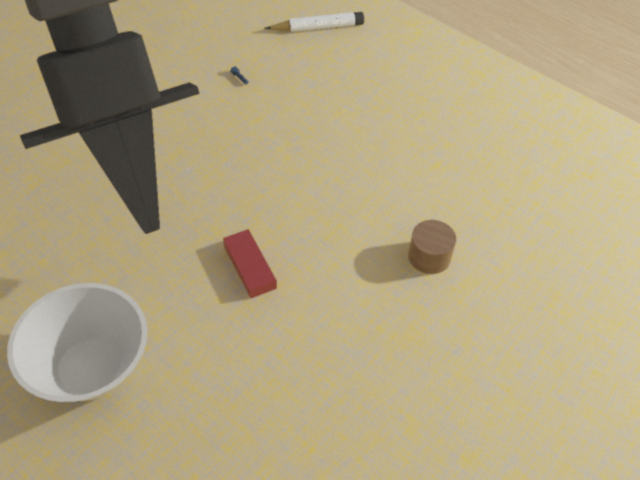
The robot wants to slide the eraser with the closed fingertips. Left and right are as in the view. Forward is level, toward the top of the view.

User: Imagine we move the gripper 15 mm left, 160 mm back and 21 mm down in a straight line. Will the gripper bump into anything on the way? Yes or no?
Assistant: Yes
